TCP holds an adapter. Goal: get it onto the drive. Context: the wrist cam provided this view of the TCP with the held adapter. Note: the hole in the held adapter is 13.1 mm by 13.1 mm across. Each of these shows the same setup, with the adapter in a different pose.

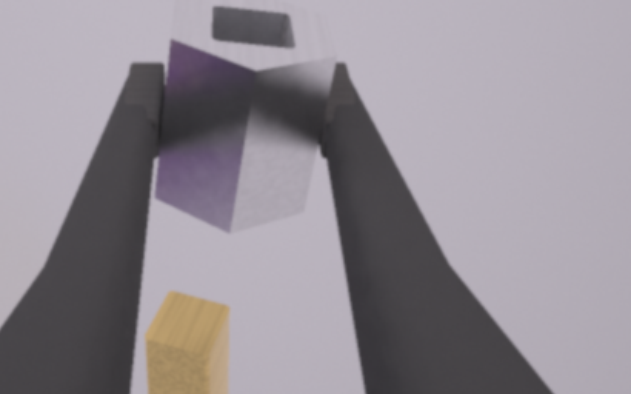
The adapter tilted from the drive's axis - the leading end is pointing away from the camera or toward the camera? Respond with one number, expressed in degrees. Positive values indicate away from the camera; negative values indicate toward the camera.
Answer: -1

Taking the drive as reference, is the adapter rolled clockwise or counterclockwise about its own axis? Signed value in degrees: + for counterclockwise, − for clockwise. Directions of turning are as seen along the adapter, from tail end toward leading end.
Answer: 19
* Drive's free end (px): x=188, y=321

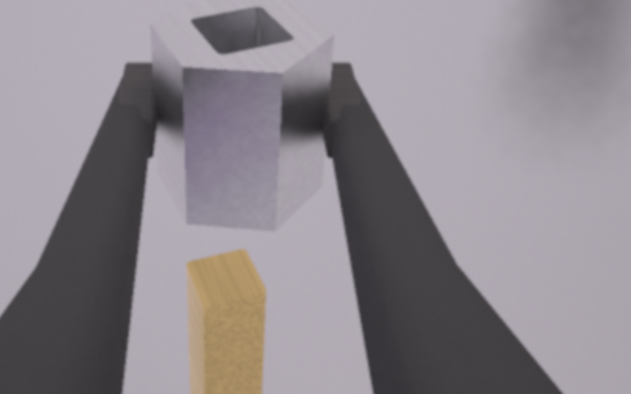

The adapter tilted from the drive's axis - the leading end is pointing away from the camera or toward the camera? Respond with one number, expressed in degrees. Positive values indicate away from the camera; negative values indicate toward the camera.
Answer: 0

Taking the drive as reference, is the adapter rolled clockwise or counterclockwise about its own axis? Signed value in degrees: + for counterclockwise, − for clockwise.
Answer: 5
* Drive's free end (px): x=225, y=277

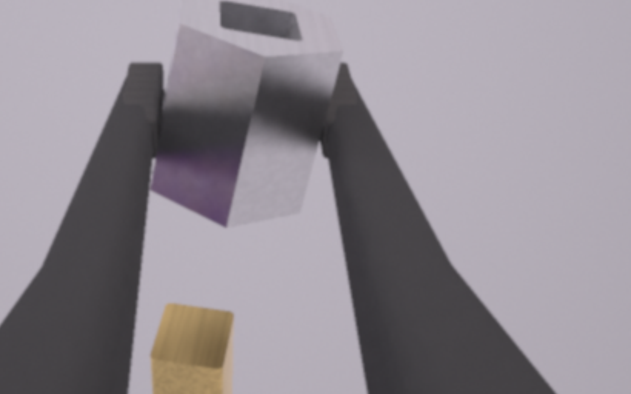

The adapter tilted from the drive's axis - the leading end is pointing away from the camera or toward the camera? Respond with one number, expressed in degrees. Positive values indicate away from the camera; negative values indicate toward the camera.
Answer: -7

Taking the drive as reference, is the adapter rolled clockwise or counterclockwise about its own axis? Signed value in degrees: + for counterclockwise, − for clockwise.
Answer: 10
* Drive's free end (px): x=193, y=334

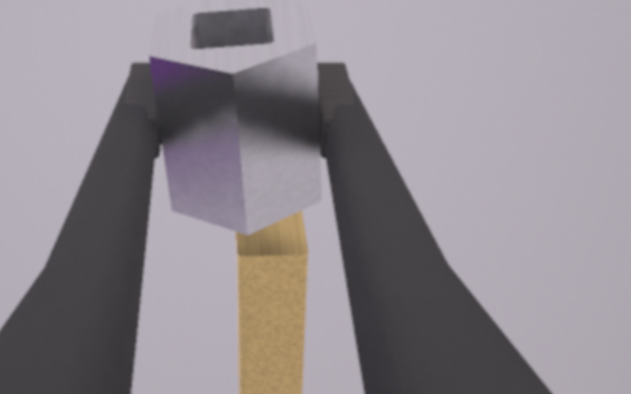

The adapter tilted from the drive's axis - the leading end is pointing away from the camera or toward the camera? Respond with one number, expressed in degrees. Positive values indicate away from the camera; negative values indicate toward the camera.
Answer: -1

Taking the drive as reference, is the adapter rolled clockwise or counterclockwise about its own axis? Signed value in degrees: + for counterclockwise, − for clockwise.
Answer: -1
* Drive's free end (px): x=270, y=231

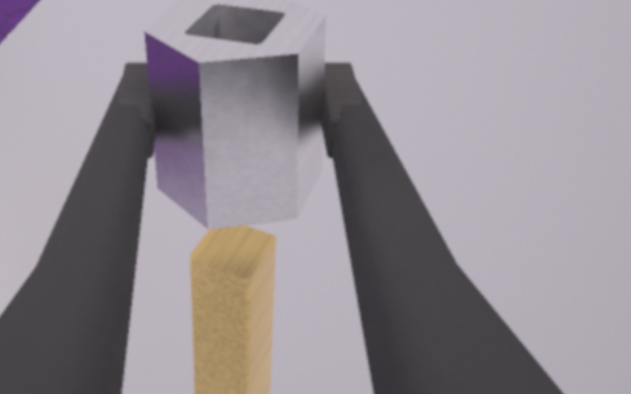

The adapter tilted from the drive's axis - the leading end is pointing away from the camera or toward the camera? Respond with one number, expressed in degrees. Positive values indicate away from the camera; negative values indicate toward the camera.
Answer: -4

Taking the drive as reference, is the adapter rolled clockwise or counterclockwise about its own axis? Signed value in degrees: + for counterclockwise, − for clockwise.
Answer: 5
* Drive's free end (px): x=233, y=246

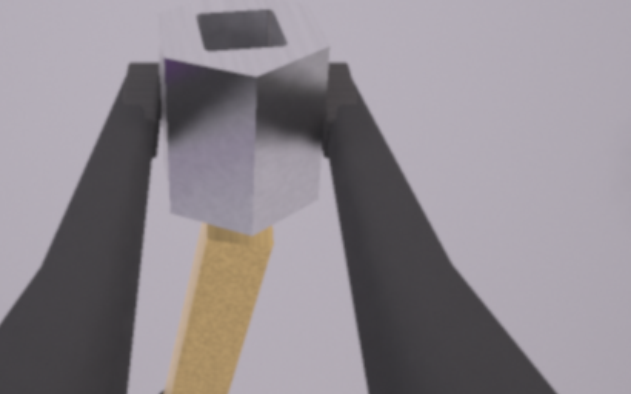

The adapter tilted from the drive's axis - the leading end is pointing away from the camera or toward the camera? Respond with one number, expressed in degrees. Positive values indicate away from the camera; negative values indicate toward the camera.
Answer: -3

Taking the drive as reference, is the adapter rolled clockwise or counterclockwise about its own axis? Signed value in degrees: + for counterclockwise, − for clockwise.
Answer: 8
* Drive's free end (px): x=240, y=218

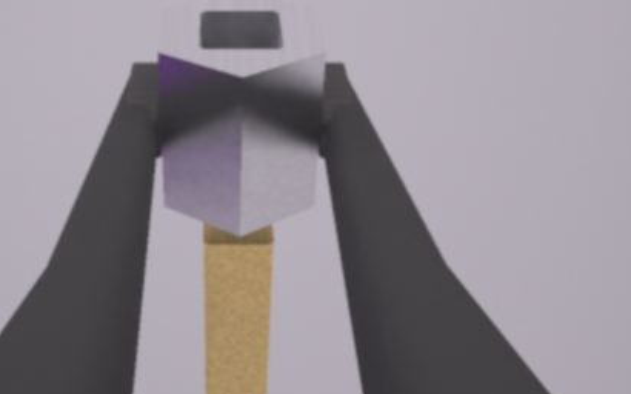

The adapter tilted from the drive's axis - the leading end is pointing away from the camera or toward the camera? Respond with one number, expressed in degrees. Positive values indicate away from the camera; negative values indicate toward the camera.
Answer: 0

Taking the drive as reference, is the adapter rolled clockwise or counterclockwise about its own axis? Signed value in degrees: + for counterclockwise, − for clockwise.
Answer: 0
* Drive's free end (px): x=237, y=220

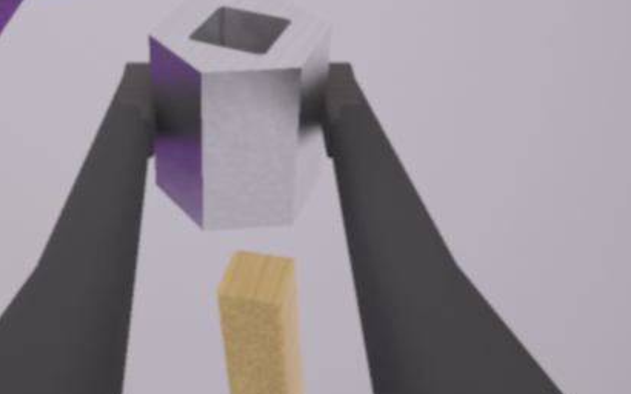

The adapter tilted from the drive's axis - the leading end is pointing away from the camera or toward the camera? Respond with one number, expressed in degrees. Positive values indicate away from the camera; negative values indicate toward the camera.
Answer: 3

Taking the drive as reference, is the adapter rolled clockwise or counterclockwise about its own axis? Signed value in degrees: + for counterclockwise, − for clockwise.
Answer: -6
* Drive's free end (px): x=256, y=275
